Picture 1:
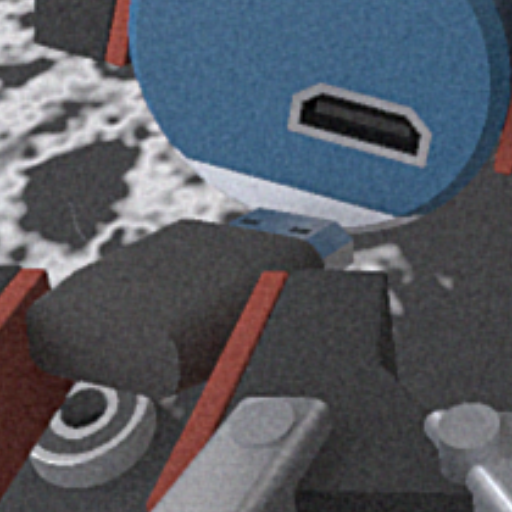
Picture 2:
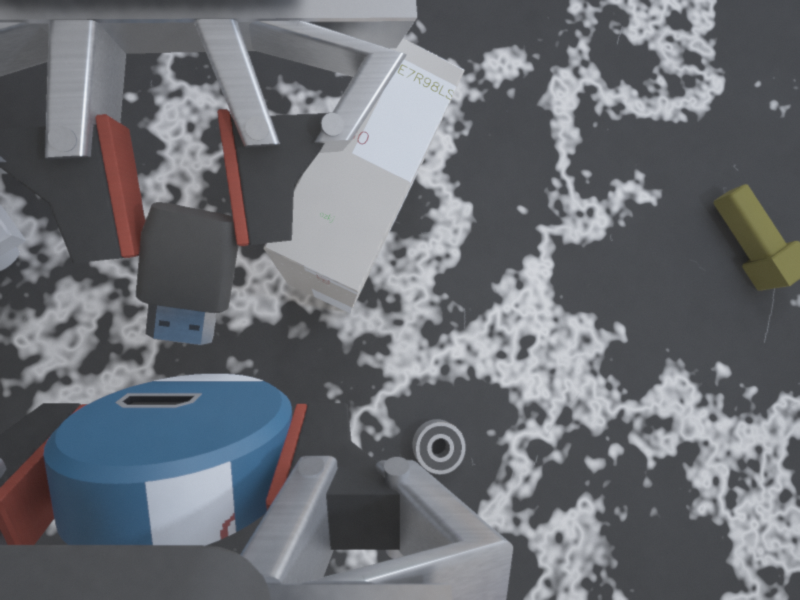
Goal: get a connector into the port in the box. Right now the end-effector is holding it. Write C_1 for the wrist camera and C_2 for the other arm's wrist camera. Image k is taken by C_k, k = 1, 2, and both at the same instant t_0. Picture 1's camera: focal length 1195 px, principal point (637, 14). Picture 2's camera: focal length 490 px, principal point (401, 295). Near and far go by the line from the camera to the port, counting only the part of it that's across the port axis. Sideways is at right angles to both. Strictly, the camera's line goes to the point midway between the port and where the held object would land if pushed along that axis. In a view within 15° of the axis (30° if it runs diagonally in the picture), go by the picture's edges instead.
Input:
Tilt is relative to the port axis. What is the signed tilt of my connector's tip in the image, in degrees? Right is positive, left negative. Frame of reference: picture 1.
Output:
16.0°
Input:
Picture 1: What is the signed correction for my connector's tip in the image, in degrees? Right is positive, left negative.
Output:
-16.0°
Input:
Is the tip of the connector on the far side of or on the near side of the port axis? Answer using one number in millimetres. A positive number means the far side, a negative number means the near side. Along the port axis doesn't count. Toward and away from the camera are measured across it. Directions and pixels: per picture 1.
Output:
9
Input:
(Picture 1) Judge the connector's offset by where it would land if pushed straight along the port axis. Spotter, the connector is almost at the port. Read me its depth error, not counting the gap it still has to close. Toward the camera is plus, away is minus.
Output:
-9 mm
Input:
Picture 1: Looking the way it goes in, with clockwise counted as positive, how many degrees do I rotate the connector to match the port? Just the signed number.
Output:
+14.0
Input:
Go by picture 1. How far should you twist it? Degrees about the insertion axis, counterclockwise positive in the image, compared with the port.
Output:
-14.0
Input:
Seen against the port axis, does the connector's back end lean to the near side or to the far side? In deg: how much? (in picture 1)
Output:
0.7 degrees to the near side
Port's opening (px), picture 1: (361, 122)
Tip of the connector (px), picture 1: (298, 232)
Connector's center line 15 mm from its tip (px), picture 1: (209, 285)
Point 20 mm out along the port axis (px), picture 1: (297, 209)
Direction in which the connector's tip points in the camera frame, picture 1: [0.31, -0.17, 0.93]
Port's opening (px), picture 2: (156, 400)
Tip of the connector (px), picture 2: (179, 338)
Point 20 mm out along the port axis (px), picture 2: (146, 310)
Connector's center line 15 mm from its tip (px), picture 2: (186, 277)
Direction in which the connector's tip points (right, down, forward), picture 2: [-0.25, 0.92, 0.31]
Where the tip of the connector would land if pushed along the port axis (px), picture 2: (183, 384)
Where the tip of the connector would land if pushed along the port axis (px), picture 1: (333, 183)
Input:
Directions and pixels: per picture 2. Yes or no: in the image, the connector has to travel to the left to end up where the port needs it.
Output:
Yes
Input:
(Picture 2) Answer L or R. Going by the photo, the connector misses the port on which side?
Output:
R
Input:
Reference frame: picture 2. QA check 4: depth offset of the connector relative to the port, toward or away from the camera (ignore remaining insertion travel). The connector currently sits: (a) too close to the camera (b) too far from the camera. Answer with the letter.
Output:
b
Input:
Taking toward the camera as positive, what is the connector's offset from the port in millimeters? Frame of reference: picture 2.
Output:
-7 mm
